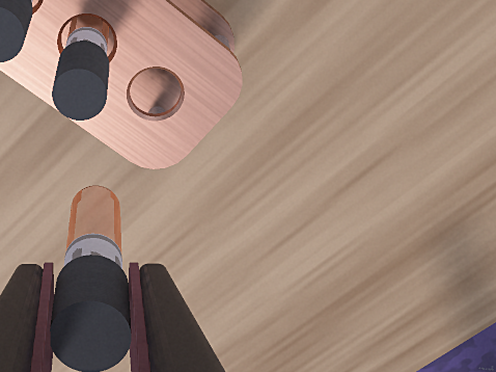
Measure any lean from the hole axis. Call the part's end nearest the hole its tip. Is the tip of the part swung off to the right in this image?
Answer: No.
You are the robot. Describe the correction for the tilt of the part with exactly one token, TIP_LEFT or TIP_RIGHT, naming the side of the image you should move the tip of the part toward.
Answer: TIP_RIGHT
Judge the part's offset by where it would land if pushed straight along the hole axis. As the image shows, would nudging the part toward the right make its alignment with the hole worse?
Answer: No
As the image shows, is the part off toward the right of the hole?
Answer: No
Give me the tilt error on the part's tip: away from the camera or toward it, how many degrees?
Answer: Away from the camera, 11°
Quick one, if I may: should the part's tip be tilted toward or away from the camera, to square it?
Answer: Toward
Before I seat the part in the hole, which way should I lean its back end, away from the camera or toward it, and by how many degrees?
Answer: Away from the camera, by 11 degrees.
